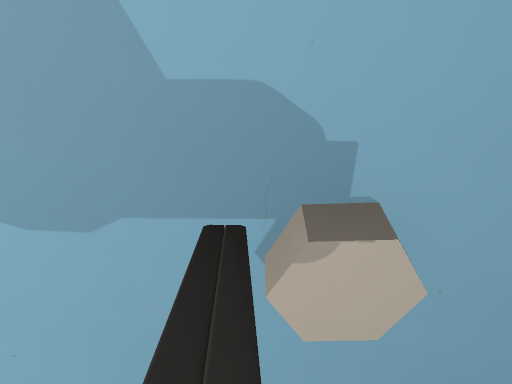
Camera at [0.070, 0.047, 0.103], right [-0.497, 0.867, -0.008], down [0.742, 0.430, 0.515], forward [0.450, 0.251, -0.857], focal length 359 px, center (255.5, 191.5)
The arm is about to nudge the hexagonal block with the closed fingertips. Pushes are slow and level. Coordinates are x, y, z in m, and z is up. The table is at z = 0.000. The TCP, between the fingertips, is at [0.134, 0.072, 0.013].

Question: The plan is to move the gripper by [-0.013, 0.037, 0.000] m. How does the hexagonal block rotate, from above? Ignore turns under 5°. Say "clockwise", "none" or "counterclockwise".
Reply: clockwise

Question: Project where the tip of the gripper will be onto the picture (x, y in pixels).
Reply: [346, 248]

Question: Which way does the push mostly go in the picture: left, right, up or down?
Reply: right

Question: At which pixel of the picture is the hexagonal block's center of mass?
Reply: [340, 273]

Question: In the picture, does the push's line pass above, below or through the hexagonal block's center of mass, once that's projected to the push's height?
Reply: Above it
